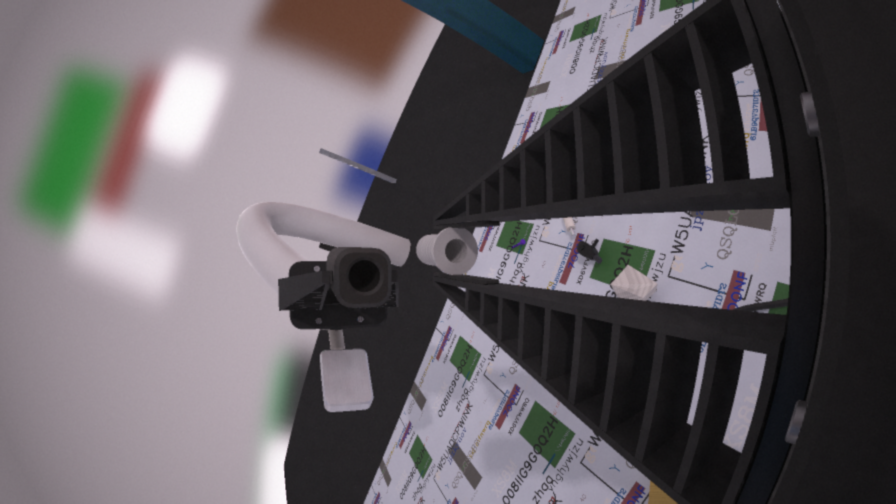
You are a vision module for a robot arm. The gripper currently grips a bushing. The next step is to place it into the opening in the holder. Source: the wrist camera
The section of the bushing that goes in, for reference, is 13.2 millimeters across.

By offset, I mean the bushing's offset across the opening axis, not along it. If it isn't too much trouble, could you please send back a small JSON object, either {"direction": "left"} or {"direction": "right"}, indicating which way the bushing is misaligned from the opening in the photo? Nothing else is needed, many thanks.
{"direction": "right"}
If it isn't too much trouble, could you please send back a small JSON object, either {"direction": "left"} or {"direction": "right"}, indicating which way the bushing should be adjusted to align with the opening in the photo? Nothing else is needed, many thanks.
{"direction": "left"}
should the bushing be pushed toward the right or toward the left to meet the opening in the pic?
toward the left
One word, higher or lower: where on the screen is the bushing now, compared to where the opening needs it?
higher
